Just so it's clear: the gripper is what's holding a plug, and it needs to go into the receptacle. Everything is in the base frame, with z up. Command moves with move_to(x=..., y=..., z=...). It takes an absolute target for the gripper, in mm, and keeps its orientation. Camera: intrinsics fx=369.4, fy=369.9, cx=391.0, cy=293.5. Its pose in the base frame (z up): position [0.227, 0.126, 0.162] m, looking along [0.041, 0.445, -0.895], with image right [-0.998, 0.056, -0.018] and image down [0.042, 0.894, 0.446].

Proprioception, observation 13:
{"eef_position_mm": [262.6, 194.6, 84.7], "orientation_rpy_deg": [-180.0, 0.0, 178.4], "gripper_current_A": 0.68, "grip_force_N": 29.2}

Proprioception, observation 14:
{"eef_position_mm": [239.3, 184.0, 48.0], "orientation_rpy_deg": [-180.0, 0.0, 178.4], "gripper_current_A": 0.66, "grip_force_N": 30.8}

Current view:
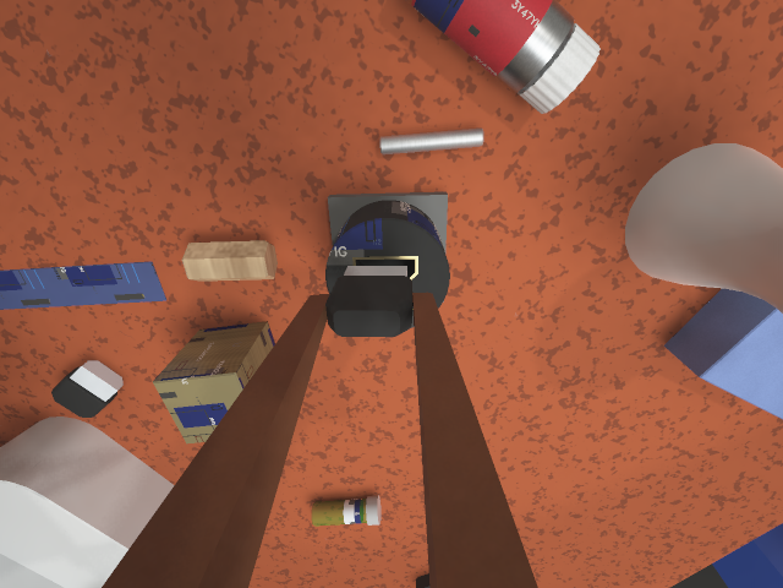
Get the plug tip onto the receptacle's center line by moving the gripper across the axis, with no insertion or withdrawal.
move_to(x=236.4, y=184.0, z=48.0)
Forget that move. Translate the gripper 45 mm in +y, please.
move_to(x=239.3, y=229.0, z=48.0)
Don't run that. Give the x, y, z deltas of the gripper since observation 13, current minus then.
[-23.3, -10.6, -36.7]
